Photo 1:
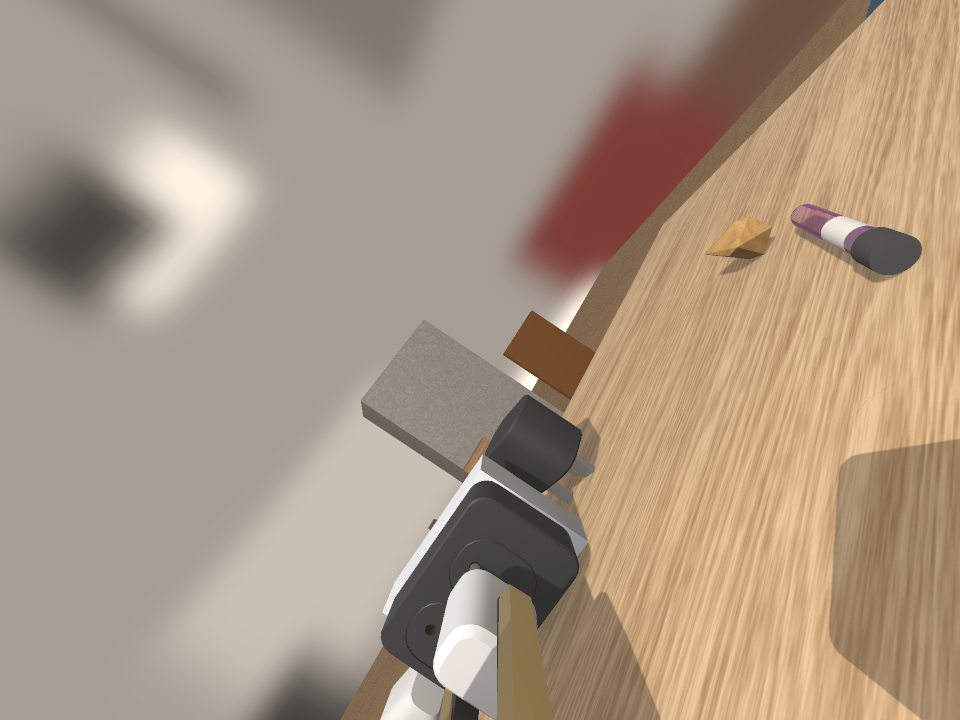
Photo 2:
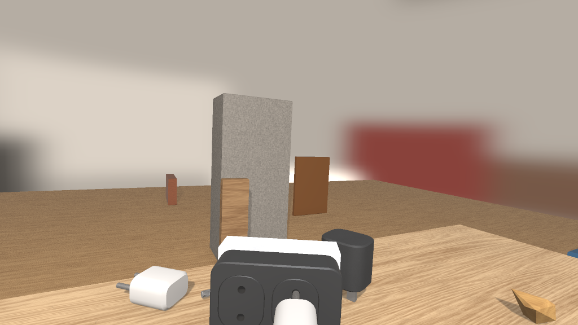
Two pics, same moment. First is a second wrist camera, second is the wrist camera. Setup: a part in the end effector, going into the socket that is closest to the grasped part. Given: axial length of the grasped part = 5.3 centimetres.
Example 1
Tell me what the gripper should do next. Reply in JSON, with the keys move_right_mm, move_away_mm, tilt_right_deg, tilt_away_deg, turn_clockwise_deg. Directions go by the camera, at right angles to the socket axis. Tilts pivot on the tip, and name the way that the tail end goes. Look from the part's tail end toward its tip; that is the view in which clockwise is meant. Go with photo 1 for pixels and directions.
{"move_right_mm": -0.2, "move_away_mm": 0.4, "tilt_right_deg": 1, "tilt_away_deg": 1, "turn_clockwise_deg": 1}
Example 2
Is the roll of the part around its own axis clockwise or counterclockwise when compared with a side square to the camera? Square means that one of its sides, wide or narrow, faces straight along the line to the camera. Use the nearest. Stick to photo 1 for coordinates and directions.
Clockwise
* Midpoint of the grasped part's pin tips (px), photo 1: (493, 579)
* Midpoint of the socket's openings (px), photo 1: (493, 579)
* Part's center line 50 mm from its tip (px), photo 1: (487, 672)
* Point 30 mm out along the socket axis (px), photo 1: (491, 629)
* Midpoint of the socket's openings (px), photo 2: (295, 307)
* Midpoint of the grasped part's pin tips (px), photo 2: (295, 307)
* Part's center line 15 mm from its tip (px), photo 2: (295, 322)
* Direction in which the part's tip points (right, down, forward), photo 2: [0.03, -0.05, 1.00]
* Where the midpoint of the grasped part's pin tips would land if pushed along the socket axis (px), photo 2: (295, 307)
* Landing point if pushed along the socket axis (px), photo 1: (493, 579)
